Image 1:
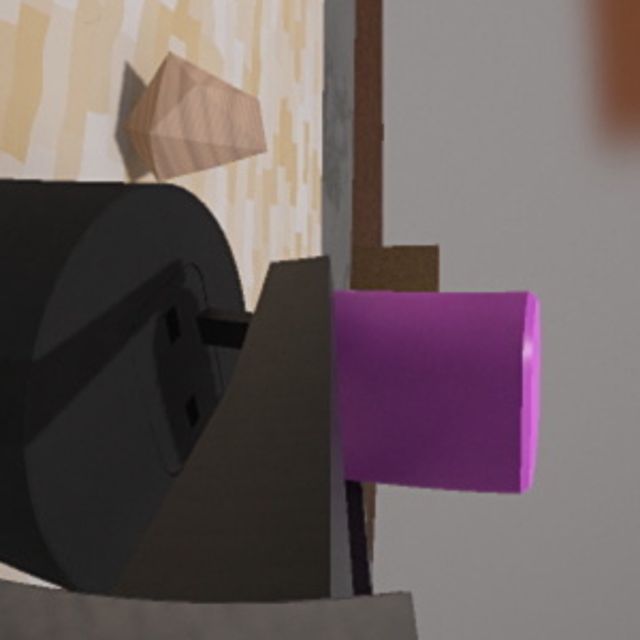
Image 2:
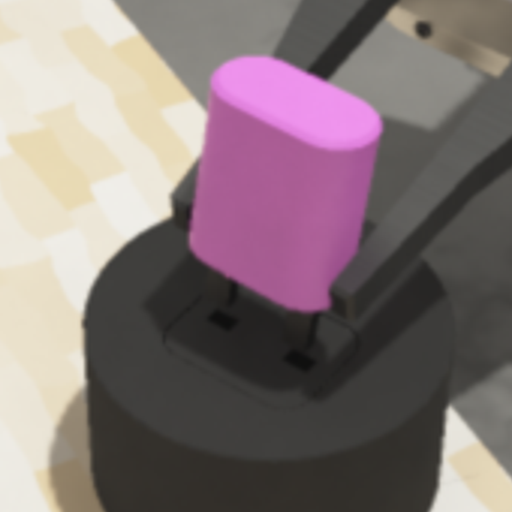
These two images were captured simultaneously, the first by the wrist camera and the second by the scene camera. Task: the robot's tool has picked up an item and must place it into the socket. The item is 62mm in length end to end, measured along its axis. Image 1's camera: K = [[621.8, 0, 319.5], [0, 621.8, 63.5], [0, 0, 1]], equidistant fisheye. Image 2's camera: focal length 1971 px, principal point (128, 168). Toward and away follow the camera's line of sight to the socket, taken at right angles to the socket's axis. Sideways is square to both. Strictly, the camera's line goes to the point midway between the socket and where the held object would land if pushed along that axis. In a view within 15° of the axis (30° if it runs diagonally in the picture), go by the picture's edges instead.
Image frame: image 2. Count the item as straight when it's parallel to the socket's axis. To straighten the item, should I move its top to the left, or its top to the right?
Top to the left

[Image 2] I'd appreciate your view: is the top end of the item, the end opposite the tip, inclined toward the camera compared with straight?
No

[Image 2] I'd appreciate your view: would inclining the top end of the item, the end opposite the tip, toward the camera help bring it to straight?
Yes

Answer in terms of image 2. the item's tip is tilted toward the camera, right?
yes

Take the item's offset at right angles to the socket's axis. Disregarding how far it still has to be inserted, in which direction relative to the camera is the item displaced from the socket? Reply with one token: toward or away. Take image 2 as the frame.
toward

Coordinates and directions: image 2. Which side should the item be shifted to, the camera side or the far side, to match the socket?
The far side, 0.8 mm.

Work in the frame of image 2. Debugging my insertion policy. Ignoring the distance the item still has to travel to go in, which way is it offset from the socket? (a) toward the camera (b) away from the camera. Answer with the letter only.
a
